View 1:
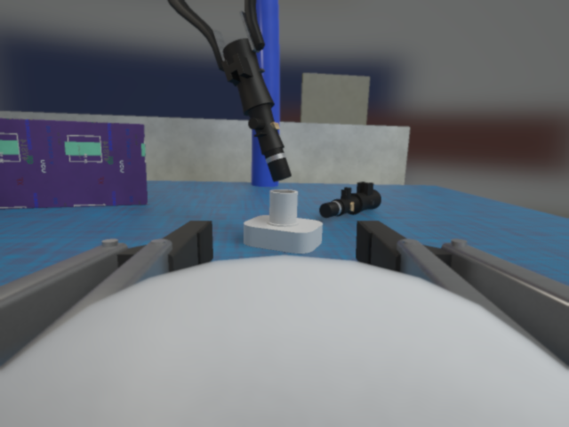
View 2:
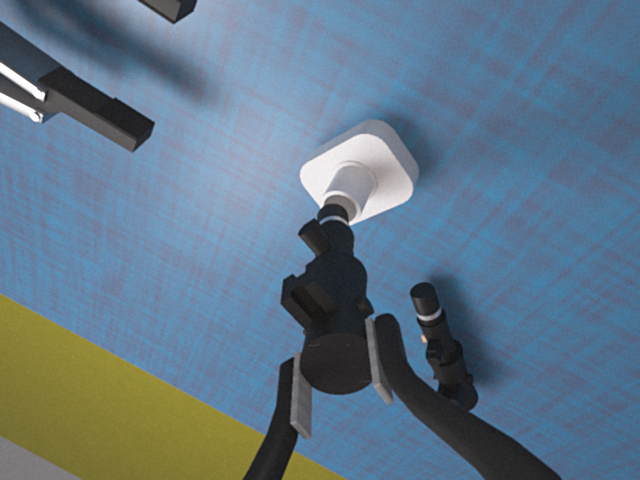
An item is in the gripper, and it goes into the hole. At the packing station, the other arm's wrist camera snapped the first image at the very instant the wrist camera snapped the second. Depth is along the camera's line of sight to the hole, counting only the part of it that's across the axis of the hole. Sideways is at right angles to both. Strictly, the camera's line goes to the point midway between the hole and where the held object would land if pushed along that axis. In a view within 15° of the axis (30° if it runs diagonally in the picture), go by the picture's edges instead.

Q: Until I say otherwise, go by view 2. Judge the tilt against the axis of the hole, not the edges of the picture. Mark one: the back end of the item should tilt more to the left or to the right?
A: left
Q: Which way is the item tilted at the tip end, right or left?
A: Left
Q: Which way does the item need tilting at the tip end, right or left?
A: Right
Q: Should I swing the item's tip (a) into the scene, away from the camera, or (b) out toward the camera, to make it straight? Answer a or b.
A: b
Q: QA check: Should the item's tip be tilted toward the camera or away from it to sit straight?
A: The tip should be tilted 19° toward the camera.
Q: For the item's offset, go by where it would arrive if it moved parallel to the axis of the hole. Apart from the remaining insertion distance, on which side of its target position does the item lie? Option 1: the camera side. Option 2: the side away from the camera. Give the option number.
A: 1
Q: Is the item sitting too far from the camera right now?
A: No
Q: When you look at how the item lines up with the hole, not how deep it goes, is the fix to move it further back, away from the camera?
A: Yes
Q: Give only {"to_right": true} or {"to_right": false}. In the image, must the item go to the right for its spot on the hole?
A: {"to_right": true}
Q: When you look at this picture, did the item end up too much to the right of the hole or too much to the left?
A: left
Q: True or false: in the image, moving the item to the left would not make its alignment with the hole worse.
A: False
